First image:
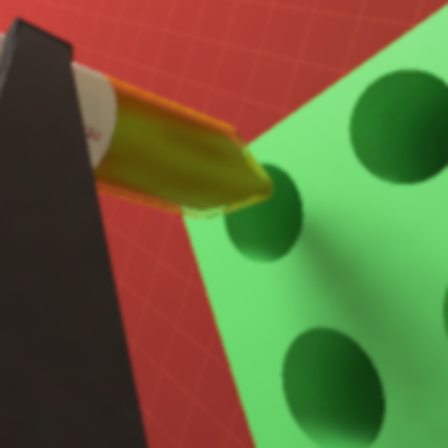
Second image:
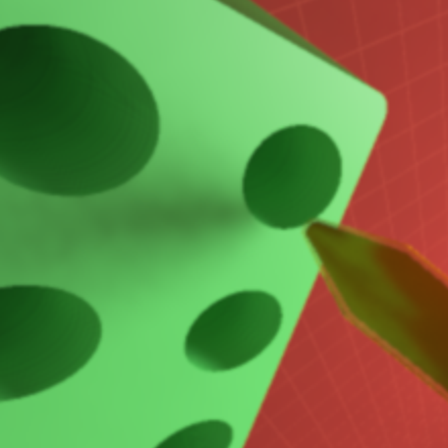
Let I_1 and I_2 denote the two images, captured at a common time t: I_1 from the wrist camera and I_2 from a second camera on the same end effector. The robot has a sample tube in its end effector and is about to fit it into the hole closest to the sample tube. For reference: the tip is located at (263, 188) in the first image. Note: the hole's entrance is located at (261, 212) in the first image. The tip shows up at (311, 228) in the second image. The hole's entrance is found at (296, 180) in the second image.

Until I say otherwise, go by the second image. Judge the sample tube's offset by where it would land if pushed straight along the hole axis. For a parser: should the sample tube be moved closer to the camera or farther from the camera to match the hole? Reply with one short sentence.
It should be moved closer to the camera.
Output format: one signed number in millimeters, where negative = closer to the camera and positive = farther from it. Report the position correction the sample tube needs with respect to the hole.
-5.1
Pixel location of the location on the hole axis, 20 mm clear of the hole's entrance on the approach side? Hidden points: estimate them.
(353, 223)
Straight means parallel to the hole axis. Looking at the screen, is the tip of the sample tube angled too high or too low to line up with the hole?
Too high
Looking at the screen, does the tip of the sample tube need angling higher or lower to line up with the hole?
Lower
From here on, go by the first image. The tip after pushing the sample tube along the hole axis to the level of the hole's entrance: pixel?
(281, 191)
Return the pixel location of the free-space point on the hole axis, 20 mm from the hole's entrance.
(213, 205)
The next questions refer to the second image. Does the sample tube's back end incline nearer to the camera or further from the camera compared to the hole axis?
Further
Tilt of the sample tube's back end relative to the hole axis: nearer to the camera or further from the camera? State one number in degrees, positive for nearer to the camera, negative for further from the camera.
-6.1
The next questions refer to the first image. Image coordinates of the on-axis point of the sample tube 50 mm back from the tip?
(131, 144)
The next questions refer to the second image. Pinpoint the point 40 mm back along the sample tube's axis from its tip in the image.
(427, 322)
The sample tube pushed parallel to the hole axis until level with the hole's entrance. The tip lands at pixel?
(290, 212)
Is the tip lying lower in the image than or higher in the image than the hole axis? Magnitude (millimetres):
Lower, 7.6 mm
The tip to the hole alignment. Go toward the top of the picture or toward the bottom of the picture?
Up
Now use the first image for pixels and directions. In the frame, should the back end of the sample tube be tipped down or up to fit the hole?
down
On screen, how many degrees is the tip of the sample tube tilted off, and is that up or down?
6.4°, down
